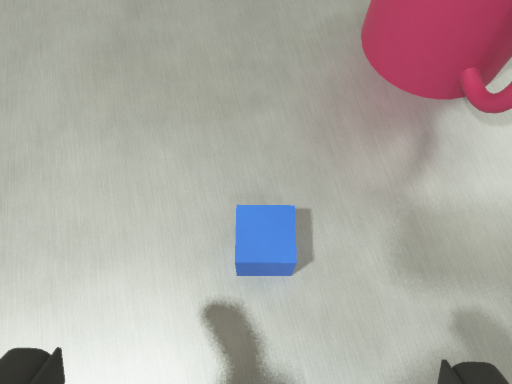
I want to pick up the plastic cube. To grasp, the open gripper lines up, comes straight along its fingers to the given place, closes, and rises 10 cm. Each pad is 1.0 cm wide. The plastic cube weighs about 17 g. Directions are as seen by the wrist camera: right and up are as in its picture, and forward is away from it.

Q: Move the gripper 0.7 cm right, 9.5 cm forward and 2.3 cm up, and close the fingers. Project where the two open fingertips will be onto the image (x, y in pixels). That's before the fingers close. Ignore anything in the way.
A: (174, 228) and (363, 234)

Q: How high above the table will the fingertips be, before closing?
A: 1.9 cm

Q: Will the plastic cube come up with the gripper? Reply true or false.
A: true
